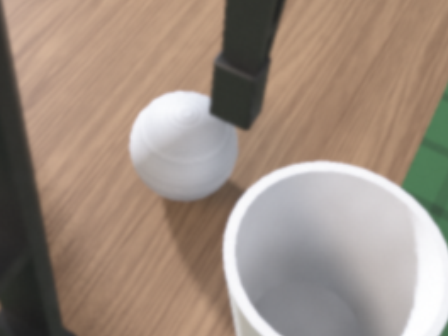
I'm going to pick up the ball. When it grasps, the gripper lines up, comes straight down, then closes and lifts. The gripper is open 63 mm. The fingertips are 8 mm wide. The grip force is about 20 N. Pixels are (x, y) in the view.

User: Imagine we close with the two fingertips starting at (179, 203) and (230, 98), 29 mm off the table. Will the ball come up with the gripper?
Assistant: Yes.
